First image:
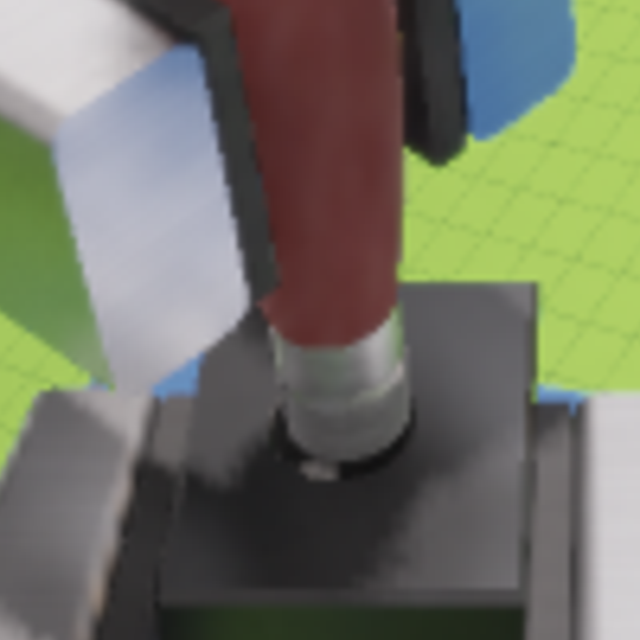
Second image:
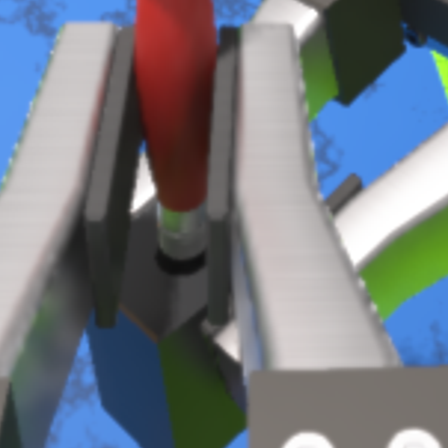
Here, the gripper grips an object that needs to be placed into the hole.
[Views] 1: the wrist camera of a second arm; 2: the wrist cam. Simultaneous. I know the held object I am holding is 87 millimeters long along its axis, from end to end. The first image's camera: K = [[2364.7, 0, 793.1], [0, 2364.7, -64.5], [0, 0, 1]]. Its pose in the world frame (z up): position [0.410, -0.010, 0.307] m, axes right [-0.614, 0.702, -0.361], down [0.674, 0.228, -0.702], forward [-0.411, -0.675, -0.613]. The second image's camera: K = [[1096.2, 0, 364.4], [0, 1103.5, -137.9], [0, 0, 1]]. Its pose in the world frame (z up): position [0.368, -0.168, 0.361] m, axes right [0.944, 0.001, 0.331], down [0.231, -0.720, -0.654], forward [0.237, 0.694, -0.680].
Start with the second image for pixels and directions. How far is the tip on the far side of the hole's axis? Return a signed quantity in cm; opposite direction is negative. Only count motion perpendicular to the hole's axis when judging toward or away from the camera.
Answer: 0.08
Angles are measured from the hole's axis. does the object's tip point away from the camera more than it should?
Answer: yes
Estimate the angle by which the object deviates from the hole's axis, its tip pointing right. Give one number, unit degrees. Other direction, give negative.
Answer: -4
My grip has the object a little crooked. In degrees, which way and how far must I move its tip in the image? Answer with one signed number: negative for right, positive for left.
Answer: -4°
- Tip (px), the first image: [350, 413]
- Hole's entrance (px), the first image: [341, 422]
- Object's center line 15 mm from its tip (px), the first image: [317, 212]
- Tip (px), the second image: [184, 240]
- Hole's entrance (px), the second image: [184, 253]
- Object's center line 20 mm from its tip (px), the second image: [179, 127]
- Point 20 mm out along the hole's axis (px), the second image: [168, 138]
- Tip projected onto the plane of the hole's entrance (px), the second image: [185, 248]
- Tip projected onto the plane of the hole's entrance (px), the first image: [351, 432]
